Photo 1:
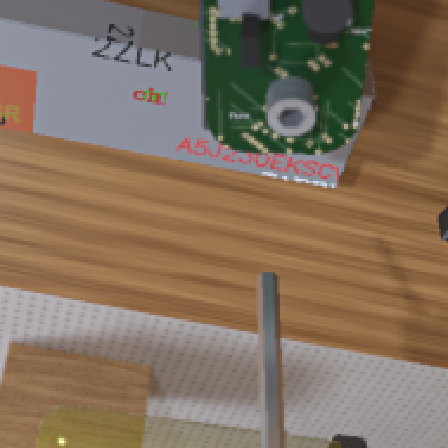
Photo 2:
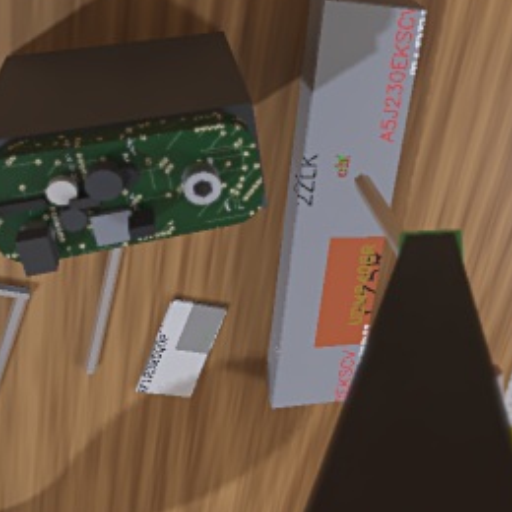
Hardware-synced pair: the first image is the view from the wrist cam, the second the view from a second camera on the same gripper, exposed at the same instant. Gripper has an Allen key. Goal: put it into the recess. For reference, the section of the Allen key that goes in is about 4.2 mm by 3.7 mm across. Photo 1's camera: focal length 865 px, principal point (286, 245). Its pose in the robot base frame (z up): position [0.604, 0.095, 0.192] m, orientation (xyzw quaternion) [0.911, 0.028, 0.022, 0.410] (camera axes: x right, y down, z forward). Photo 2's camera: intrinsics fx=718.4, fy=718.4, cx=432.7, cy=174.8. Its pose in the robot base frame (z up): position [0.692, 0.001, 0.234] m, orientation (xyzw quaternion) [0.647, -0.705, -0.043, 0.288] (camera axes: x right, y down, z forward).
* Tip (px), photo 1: (267, 276)
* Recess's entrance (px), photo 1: (291, 117)
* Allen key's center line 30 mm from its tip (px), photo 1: (272, 410)
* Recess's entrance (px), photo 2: (202, 188)
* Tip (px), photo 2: (361, 180)
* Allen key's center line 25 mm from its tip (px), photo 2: (392, 230)
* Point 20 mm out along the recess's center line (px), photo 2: (210, 231)
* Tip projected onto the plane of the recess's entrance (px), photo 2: (356, 172)
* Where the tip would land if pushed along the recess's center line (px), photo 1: (267, 257)

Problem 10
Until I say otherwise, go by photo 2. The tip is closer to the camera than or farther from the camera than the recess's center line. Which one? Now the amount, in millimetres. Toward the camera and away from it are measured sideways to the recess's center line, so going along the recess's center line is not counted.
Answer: Farther, 10.7 mm

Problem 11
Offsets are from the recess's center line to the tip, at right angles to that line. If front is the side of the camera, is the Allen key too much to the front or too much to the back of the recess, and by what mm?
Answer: Too much to the back, 10.7 mm.

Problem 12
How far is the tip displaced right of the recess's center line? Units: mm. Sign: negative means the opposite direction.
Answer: 34.8

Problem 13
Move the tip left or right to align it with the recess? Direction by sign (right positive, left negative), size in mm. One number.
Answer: -34.8

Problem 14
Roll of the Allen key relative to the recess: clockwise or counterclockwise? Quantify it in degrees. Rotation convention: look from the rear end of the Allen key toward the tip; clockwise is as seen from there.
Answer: Counterclockwise, 2°
